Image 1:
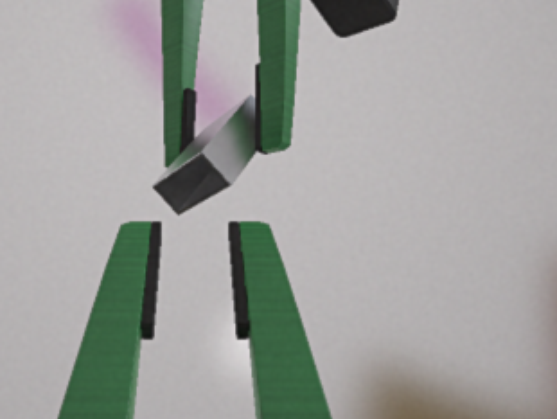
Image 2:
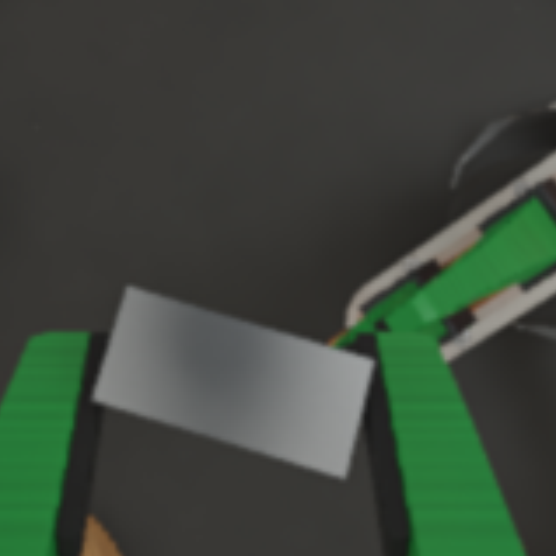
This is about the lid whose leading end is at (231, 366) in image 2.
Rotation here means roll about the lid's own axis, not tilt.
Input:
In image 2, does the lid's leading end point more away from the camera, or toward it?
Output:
Away

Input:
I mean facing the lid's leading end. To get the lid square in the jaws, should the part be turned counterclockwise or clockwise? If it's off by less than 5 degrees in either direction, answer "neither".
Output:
Clockwise

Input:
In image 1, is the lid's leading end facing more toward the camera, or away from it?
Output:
Toward
